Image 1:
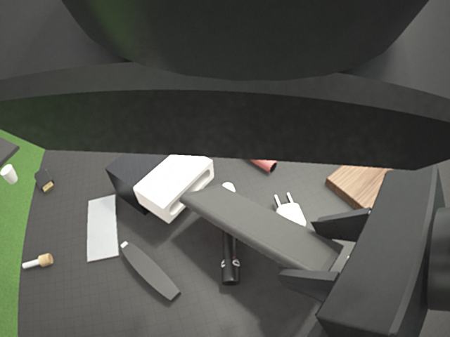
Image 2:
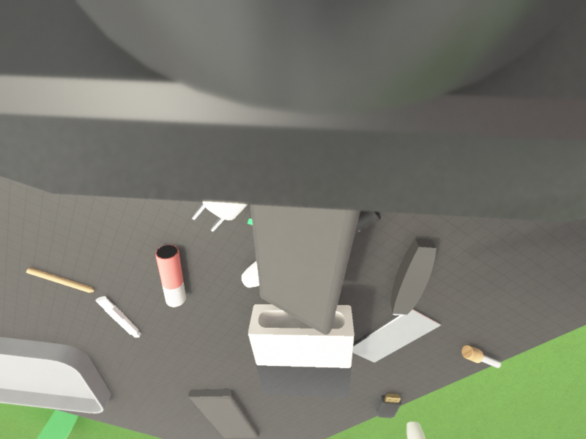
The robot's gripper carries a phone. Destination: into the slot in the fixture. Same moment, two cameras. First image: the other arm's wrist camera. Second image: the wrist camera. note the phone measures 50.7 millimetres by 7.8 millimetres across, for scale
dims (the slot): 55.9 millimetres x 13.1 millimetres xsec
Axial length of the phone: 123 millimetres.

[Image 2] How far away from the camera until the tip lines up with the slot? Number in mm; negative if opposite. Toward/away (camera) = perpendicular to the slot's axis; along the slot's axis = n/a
-0.6
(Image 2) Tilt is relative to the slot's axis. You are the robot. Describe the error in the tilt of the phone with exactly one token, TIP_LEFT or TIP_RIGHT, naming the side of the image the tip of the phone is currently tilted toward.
TIP_LEFT
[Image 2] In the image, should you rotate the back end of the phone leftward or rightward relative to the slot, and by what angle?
Leftward, 4°
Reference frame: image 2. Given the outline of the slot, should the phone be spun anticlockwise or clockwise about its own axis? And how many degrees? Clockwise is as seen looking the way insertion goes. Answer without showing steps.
Anticlockwise, 28°
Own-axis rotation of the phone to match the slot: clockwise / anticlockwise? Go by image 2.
Anticlockwise
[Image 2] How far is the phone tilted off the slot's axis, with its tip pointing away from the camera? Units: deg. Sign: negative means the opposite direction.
+8
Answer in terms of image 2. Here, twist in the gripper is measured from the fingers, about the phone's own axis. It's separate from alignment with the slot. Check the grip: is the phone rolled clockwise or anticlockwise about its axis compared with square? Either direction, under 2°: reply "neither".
Clockwise
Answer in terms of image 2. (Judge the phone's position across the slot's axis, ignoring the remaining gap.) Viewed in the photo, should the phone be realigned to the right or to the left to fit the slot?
Right
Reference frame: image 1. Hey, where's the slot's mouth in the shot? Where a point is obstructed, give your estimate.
(191, 191)
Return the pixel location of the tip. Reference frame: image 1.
(201, 192)
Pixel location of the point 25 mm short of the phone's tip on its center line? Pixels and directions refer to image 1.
(223, 205)
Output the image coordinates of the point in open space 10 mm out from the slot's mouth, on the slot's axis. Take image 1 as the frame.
(199, 196)
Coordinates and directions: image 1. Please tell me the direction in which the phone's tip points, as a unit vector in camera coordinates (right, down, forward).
[-0.75, -0.35, 0.57]
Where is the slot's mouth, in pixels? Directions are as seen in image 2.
(300, 319)
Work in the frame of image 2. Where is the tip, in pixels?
(294, 310)
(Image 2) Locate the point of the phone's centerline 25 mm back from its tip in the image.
(295, 288)
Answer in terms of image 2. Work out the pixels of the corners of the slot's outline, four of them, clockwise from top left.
(260, 310), (343, 311), (345, 329), (256, 327)
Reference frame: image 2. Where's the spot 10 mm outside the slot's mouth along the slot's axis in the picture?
(300, 309)
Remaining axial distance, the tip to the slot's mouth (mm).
8.7 mm
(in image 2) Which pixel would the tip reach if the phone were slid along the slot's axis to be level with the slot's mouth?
(295, 319)
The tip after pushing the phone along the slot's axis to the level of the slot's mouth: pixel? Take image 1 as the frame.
(193, 188)
